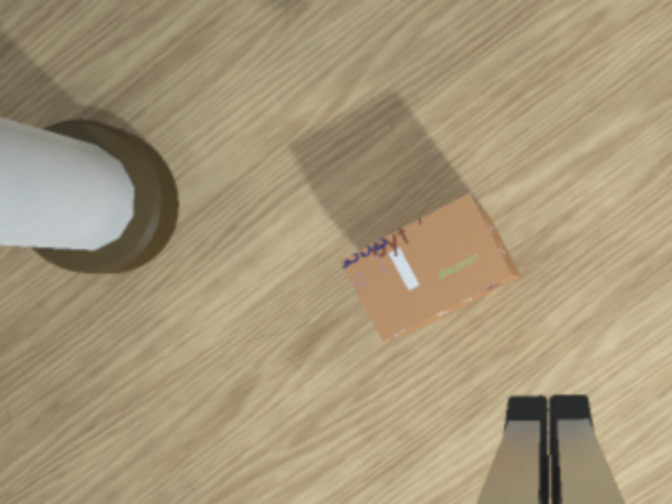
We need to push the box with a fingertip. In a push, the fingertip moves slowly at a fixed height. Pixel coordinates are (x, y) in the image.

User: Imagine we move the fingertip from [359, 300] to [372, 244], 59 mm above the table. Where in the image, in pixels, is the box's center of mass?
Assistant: [444, 270]

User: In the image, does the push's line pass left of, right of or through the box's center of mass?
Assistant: Left of it

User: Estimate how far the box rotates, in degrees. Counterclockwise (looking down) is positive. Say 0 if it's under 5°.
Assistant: -26
